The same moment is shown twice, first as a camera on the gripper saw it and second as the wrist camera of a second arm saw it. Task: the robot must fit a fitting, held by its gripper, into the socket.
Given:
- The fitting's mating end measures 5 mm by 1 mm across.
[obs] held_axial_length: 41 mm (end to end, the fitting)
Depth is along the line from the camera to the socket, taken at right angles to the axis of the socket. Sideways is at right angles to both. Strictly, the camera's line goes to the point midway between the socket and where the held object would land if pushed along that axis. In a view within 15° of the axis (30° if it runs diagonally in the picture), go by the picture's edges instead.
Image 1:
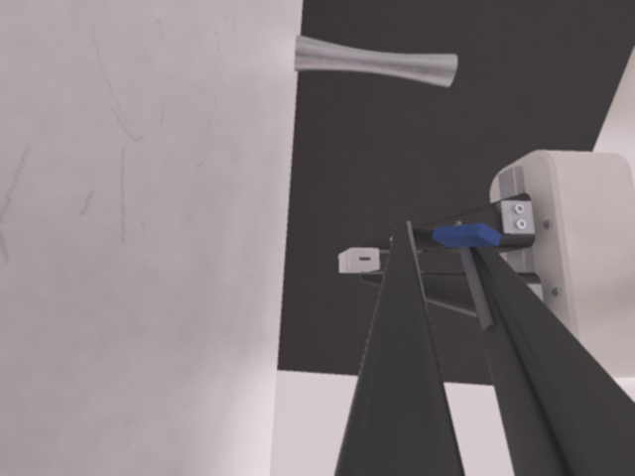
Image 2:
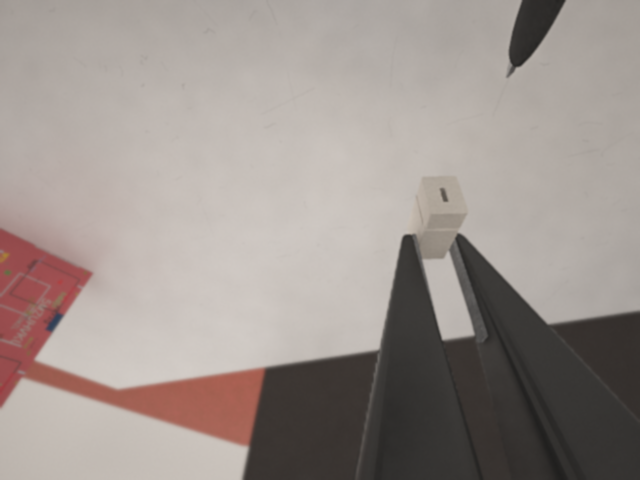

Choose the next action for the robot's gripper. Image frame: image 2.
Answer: Tilt the fitting's rear end 16.7° farther from the camera, pivoting on its leading end. Turn it 18.4° counterclockwise, as seen from its rear end. Shift the fitting 2.6 mm left and 1.5 mm closer to the camera. Then slide it straight in.
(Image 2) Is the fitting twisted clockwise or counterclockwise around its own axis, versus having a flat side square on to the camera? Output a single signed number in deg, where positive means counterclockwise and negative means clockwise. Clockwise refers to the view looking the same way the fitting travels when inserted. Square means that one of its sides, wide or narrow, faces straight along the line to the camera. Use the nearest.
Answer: 11.9
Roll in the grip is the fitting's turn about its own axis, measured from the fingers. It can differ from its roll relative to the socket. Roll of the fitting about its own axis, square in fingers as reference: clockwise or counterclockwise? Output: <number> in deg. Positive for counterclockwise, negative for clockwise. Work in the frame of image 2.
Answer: -19.6
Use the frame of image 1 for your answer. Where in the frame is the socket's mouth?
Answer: (364, 258)
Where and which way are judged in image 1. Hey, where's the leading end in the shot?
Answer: (391, 240)
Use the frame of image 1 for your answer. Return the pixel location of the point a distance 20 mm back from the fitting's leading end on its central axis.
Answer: (431, 238)
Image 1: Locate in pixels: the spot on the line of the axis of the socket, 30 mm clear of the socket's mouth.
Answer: (388, 249)
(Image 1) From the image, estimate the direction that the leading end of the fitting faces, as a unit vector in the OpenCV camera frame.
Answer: [-0.42, 0.03, 0.91]
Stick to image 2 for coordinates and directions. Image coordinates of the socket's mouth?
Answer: (444, 194)
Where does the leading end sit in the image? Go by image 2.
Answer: (507, 73)
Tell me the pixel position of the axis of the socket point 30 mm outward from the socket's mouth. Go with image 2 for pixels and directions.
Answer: (485, 91)
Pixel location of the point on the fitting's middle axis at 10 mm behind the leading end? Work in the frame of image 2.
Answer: (531, 23)
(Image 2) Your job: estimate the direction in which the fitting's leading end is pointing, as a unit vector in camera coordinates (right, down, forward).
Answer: [0.15, 0.33, 0.93]
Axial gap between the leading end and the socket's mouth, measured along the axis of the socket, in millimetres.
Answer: 33.5 mm
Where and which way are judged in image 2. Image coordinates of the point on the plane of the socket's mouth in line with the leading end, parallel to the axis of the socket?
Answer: (454, 193)
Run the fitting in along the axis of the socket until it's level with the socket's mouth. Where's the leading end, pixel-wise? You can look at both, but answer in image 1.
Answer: (364, 252)
